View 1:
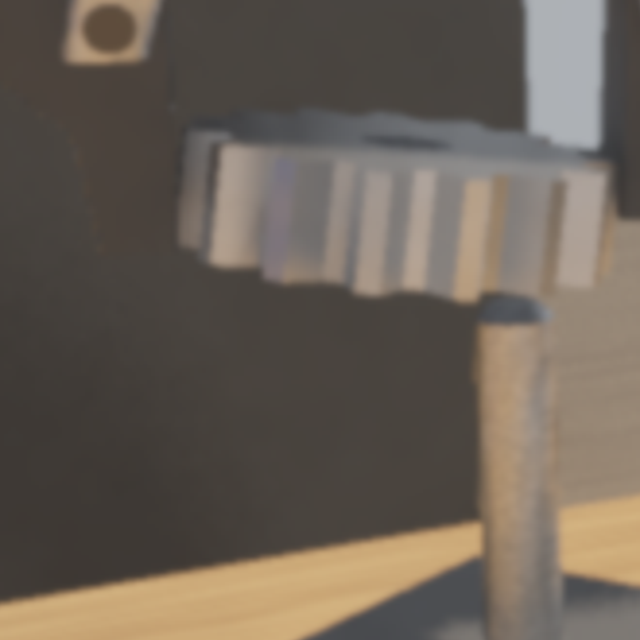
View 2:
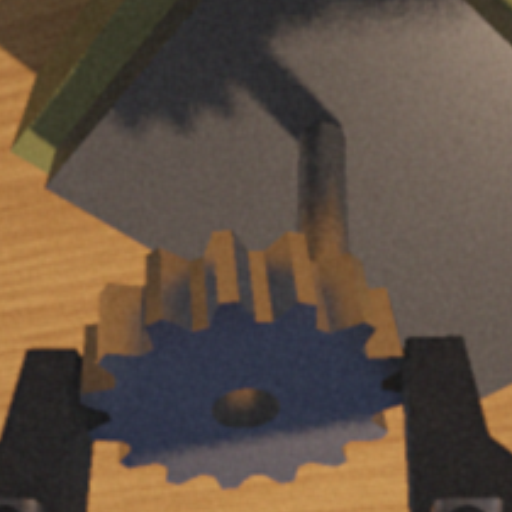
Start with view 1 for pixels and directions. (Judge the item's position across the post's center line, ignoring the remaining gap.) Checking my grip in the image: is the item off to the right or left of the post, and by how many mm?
Left, 11.0 mm

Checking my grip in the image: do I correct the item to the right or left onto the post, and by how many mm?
Right, 11.0 mm

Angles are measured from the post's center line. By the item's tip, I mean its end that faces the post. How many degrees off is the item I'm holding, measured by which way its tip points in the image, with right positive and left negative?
-8°
